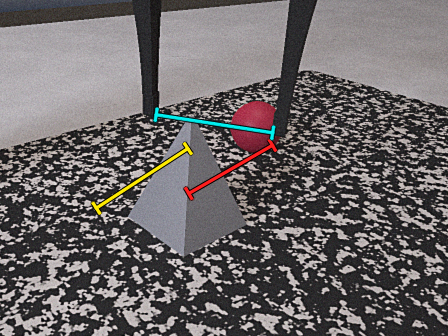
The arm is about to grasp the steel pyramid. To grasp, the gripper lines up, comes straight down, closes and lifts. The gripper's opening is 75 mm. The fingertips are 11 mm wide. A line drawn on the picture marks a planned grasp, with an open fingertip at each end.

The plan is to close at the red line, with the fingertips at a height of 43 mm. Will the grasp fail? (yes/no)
yes
